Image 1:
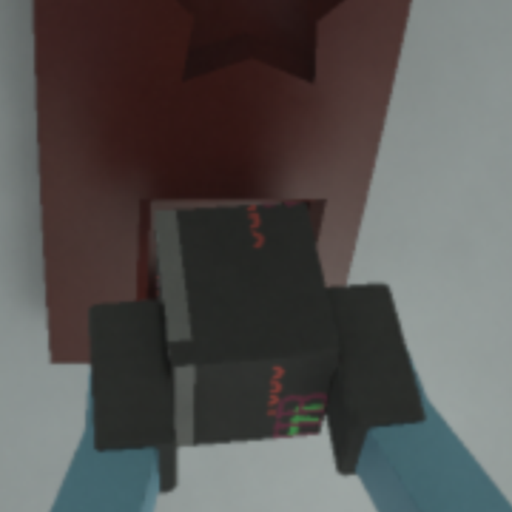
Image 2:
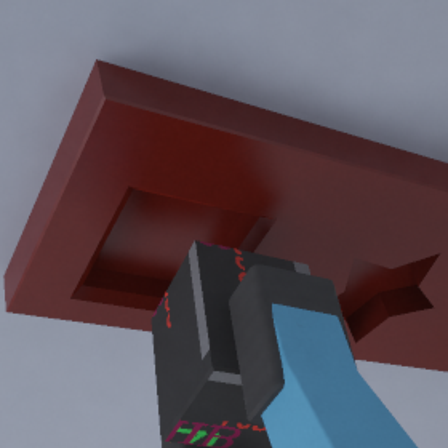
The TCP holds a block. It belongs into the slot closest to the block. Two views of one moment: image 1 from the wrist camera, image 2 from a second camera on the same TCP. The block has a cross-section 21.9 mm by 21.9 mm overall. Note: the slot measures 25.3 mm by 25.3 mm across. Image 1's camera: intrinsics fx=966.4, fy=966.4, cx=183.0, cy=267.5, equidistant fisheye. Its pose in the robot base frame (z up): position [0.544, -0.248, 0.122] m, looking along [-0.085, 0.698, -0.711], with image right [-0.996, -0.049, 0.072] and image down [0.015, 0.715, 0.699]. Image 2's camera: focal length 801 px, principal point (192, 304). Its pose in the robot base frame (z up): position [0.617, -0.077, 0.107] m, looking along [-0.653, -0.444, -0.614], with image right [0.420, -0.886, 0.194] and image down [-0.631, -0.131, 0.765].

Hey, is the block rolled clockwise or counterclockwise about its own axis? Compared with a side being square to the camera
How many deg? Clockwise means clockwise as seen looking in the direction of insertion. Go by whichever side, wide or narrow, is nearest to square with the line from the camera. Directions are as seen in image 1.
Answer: Clockwise, 8°
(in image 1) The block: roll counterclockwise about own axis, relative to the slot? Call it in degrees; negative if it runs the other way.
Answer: 4
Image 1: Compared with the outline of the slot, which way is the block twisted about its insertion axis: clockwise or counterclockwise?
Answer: It's twisted counterclockwise.
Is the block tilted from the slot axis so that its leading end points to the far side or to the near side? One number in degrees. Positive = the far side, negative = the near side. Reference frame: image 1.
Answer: -6
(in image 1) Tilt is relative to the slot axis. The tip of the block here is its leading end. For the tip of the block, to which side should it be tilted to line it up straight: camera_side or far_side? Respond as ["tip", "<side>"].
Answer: ["tip", "far_side"]
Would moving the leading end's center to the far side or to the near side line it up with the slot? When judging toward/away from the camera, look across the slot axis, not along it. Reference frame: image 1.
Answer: Far side
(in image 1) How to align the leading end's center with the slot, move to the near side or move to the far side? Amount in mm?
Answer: Far side, 10 mm
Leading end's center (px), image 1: (227, 253)
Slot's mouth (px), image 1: (226, 266)
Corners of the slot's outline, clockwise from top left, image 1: (152, 208), (312, 208), (290, 317), (146, 319)
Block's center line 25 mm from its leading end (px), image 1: (250, 391)
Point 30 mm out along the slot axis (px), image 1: (247, 412)
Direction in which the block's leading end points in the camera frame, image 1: [-0.09, -0.77, 0.64]
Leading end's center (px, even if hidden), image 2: (227, 290)
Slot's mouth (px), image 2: (171, 259)
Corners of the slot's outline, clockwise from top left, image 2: (135, 196), (262, 224), (201, 311), (83, 293)
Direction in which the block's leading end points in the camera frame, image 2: [-0.09, -0.77, 0.64]
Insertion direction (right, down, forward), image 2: [-0.19, -0.76, 0.61]
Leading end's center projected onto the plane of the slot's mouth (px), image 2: (219, 263)
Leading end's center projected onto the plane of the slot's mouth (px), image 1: (223, 223)
